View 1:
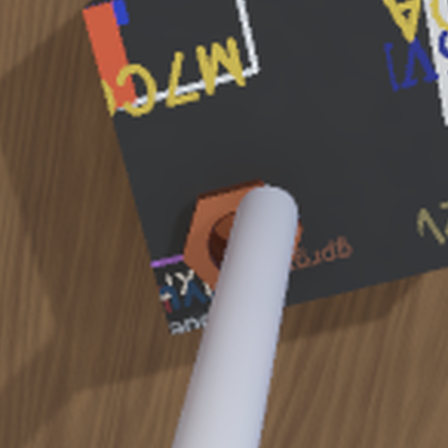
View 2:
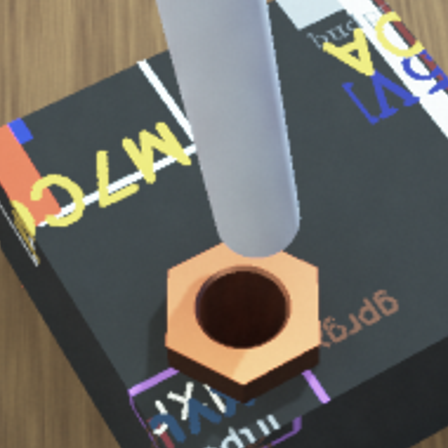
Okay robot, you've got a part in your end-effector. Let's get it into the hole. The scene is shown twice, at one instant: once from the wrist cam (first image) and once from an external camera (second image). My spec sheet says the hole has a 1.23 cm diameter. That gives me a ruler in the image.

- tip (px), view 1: (267, 216)
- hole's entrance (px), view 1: (241, 244)
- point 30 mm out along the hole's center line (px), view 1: (244, 286)
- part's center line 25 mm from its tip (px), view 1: (255, 270)
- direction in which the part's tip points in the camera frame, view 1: [0.14, -0.56, 0.82]
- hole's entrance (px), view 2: (242, 306)
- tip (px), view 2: (257, 219)
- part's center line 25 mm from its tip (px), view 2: (241, 143)
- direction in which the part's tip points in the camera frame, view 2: [0.08, 0.42, 0.90]
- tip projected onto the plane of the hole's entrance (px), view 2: (258, 253)
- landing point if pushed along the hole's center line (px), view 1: (265, 205)

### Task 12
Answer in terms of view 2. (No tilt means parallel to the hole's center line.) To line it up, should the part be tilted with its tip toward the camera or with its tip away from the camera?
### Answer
Tilt it 10° with its tip toward the camera.

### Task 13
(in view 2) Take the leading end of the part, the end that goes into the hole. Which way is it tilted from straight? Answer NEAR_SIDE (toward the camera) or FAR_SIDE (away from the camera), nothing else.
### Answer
FAR_SIDE

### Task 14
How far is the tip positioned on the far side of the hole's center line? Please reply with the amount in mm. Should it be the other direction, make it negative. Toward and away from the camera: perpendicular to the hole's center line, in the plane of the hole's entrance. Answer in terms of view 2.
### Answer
9

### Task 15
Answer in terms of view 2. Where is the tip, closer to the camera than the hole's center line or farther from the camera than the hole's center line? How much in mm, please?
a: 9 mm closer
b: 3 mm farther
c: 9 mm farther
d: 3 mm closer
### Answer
c

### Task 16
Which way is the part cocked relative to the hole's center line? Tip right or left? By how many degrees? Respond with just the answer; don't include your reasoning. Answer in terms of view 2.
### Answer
4° right

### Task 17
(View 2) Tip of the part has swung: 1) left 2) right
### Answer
2

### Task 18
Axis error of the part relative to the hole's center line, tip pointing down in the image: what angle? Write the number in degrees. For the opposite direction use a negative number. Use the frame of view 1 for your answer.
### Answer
-9

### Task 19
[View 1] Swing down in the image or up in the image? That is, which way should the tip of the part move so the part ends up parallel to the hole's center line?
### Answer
down
